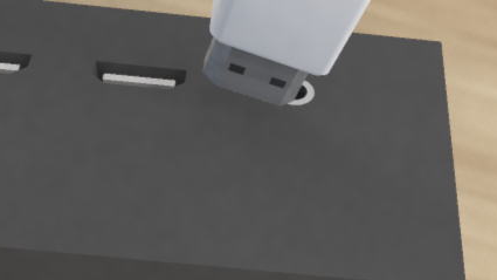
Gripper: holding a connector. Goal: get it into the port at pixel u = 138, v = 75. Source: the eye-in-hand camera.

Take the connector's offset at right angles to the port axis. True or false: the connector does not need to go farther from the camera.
False
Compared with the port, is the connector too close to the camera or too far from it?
Too close
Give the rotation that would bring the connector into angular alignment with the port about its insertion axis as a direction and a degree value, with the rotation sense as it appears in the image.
clockwise 2 deg
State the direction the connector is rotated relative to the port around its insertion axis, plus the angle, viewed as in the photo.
counterclockwise, 2°
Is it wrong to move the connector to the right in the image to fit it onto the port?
Yes
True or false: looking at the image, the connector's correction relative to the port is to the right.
False
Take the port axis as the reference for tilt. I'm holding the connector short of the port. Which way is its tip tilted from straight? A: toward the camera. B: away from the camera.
B
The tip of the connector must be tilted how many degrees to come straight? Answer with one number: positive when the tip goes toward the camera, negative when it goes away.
+5°
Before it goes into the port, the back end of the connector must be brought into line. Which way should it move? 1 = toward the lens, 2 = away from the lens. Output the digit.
2
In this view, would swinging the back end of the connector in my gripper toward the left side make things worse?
No
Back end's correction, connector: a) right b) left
b
